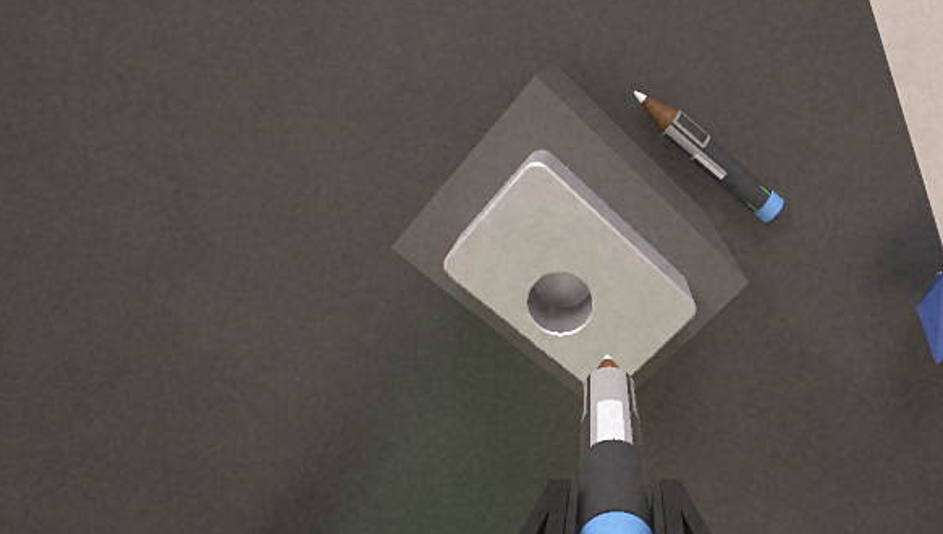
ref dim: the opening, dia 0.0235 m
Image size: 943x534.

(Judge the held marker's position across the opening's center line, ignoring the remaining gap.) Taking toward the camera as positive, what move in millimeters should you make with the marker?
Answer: 6.4 mm

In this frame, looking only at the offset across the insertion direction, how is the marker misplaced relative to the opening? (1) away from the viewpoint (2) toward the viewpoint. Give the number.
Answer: 1

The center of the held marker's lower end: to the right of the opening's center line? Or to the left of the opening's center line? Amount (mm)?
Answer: Right, 17.0 mm

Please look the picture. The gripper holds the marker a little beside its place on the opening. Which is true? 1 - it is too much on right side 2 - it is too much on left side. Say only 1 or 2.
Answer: 1
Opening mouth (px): (559, 304)
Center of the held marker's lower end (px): (607, 357)
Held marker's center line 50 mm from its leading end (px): (611, 437)
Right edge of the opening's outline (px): (592, 305)
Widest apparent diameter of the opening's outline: 65 px
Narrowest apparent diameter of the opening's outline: 60 px
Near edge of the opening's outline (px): (560, 273)
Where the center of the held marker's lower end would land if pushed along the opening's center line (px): (606, 322)
